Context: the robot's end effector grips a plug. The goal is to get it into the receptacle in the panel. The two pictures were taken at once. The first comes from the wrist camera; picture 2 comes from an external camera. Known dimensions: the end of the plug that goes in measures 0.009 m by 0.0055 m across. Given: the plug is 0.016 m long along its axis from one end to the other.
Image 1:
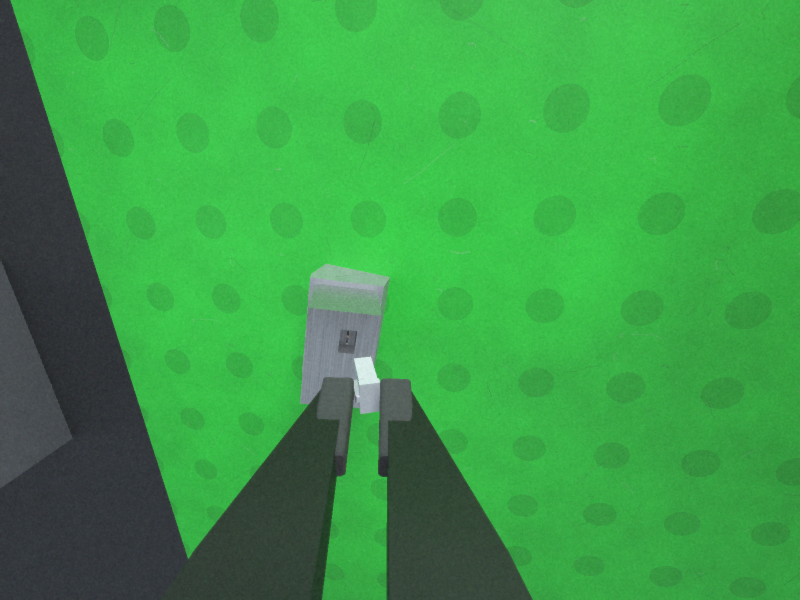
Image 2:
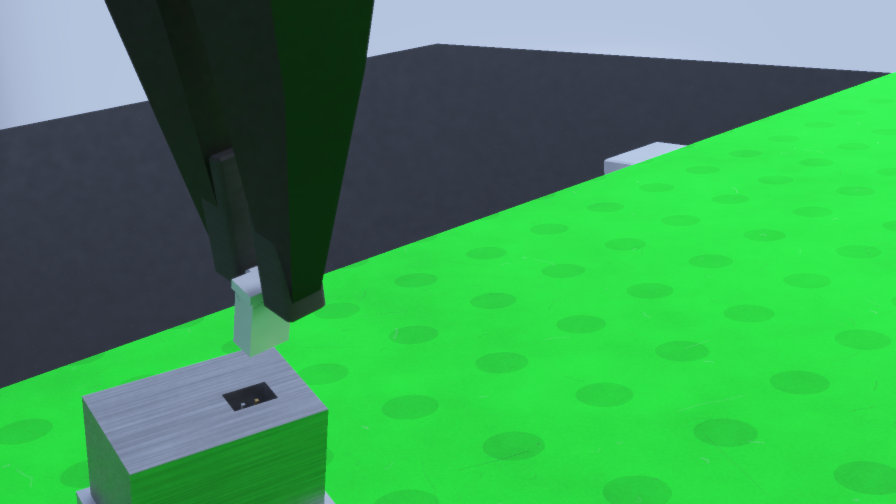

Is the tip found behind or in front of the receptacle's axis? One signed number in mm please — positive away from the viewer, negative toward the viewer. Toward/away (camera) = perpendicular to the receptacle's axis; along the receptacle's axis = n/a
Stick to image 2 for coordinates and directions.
-5.0

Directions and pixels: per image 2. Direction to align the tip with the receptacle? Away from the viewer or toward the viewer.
away

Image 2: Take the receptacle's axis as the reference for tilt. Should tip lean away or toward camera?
toward

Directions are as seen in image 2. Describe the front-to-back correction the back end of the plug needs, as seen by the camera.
Leaning away from the camera

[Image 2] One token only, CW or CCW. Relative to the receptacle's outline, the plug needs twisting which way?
CW

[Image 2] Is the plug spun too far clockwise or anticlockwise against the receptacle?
anticlockwise

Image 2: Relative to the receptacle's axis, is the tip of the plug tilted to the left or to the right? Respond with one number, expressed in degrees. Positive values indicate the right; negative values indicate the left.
-2
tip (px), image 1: (362, 368)
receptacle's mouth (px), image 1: (347, 342)
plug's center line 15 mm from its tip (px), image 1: (369, 397)
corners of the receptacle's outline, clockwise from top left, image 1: (340, 329), (357, 331), (354, 354), (337, 352)
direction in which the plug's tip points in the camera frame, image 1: [-0.21, -0.41, 0.89]
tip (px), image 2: (261, 341)
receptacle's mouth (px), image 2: (249, 396)
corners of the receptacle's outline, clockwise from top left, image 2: (221, 394), (264, 381), (278, 397), (234, 411)
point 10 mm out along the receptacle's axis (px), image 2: (249, 356)
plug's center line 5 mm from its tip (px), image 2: (262, 322)
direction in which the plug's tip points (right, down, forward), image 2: [-0.14, 0.79, 0.59]
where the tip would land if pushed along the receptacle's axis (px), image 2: (260, 411)
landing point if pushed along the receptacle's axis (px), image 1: (361, 344)

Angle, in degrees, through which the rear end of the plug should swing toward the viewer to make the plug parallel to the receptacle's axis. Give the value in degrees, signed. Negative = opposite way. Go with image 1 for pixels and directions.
2
